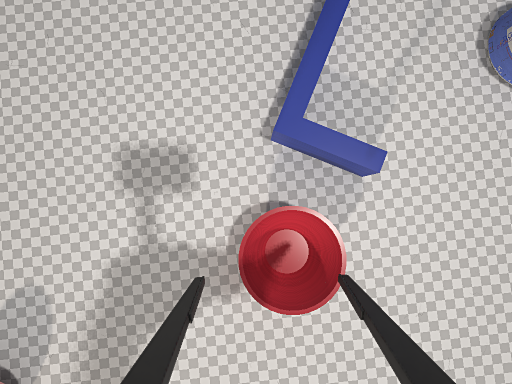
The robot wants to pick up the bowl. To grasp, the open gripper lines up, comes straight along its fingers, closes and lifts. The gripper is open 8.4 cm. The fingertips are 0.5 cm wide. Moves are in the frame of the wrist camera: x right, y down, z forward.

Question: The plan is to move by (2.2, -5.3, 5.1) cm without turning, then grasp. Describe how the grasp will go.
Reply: The fingers miss it, and close on air.
